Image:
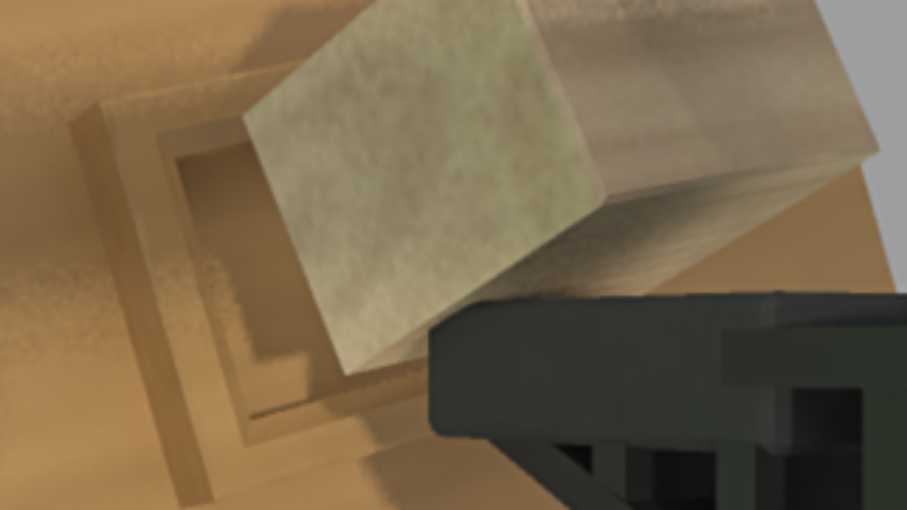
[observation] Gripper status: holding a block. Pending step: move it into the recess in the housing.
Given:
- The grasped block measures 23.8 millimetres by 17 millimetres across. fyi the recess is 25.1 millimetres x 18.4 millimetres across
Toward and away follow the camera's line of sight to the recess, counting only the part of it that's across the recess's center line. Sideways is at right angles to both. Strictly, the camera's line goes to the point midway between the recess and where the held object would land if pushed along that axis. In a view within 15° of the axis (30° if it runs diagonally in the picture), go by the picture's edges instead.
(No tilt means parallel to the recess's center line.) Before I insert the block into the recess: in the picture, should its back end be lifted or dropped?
Dropped
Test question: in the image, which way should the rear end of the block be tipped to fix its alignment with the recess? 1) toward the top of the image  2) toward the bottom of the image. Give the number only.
2
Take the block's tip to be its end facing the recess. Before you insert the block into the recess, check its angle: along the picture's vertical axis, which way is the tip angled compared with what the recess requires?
Down
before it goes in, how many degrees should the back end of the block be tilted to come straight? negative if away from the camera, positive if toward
+15°
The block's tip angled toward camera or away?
toward
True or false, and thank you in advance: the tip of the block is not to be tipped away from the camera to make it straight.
False
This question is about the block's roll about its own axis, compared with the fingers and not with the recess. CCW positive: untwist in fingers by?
-11°
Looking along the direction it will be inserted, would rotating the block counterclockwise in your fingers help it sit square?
No
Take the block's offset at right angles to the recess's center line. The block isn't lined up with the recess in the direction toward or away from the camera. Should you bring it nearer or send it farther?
Farther
